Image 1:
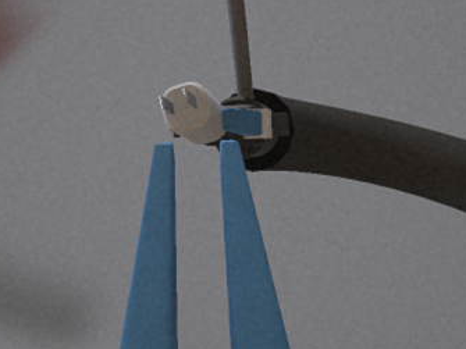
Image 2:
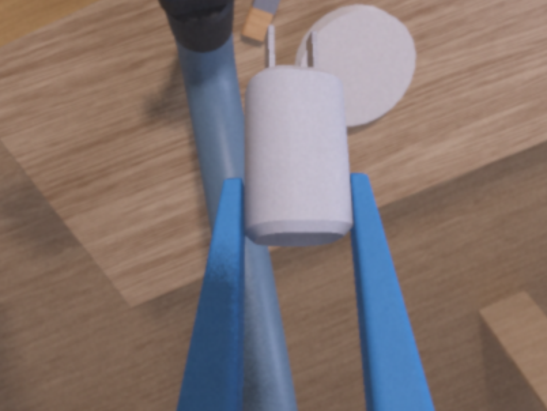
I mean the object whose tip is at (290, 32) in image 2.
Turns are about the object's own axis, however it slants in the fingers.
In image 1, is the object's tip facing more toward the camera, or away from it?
Toward

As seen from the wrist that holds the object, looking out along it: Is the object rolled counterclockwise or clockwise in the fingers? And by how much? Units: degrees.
15° clockwise

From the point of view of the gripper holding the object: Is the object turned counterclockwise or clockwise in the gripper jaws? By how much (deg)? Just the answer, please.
15° clockwise

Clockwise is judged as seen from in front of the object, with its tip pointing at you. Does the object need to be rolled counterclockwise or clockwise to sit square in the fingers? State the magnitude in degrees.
15° clockwise
